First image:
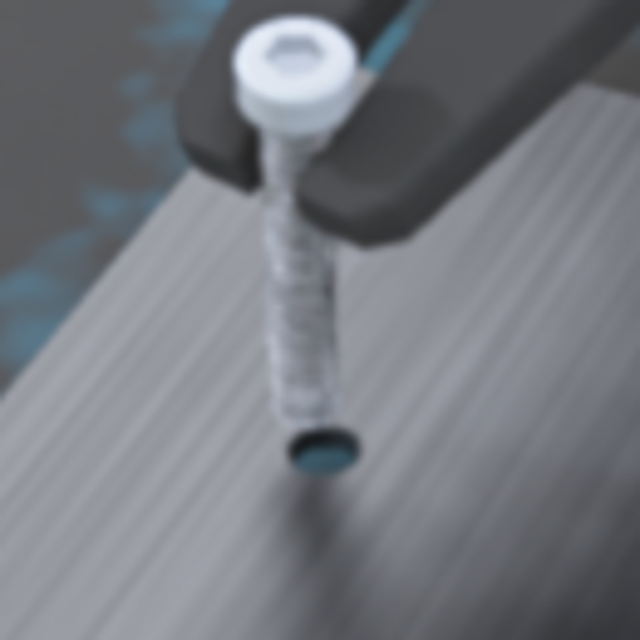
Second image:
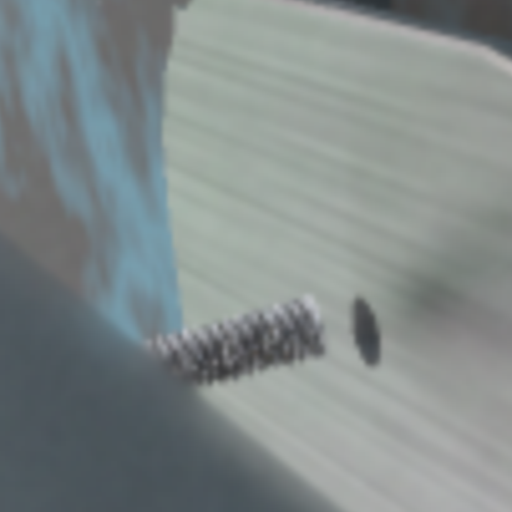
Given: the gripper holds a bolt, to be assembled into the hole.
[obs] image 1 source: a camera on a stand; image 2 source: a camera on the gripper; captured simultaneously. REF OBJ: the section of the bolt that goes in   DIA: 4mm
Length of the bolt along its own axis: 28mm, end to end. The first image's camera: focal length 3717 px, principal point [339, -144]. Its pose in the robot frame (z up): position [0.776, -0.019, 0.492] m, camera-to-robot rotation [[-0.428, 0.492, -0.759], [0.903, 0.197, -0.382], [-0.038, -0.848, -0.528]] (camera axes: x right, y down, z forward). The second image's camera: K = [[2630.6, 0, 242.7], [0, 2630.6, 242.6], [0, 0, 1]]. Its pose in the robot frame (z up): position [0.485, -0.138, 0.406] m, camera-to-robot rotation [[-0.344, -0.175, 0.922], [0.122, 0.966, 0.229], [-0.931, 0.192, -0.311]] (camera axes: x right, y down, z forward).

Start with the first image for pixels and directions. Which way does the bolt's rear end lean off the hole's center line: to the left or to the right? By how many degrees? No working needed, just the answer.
1° right
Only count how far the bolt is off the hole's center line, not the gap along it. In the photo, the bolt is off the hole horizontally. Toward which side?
The left side
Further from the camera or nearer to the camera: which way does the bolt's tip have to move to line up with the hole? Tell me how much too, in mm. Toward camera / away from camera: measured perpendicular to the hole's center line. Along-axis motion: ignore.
1 mm nearer
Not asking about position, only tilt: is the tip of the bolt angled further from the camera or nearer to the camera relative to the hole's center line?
Further
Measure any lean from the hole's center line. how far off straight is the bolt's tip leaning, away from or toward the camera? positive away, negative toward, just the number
+9°
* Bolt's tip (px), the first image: [305, 404]
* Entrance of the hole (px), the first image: [324, 450]
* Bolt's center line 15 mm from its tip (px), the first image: [300, 224]
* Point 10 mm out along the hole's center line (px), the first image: [317, 314]
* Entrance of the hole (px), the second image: [365, 332]
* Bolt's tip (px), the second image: [317, 325]
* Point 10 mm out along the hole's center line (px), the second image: [213, 365]
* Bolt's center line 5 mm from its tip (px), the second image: [239, 346]
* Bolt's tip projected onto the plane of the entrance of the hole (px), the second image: [364, 315]
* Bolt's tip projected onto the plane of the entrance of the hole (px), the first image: [308, 444]
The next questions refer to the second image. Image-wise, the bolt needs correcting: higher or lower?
Lower
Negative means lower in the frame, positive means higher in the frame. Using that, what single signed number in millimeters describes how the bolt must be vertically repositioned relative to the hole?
-1 mm
